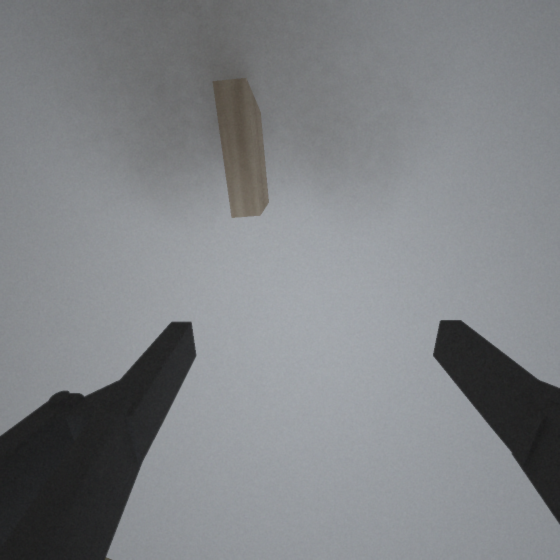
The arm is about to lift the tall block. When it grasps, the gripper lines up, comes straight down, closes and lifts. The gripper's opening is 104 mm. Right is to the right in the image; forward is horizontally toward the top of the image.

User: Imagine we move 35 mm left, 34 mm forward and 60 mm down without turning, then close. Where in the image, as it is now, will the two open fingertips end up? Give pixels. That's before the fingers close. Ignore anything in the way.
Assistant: (160, 234) and (336, 232)

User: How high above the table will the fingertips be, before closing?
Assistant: 46 mm

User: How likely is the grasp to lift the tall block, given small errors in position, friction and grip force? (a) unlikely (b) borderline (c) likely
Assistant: a
